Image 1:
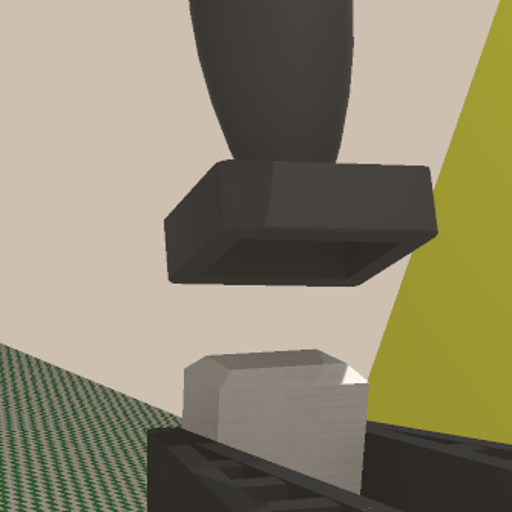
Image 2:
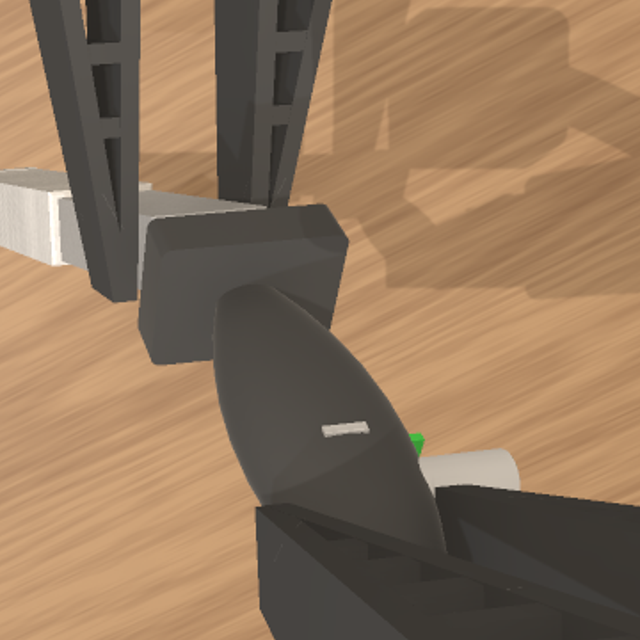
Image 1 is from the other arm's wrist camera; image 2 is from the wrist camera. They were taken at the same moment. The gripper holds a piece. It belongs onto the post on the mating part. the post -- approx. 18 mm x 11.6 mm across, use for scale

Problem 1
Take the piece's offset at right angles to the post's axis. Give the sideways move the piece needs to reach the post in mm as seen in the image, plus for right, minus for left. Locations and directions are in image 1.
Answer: -1.8 mm
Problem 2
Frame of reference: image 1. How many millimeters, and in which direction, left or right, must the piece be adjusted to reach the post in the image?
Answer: 1.8 mm, left
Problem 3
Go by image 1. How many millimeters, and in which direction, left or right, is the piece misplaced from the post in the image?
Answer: 1.8 mm, right
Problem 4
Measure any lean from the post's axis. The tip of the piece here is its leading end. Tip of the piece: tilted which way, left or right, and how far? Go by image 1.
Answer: 8° to the right
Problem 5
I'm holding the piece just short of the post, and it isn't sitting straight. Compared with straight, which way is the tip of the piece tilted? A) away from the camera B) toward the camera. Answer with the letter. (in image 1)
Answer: B
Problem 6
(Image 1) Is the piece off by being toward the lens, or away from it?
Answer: Away from the lens, 1.9 mm.
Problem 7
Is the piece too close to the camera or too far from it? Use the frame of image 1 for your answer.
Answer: Too far
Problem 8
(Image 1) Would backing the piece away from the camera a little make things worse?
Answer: Yes
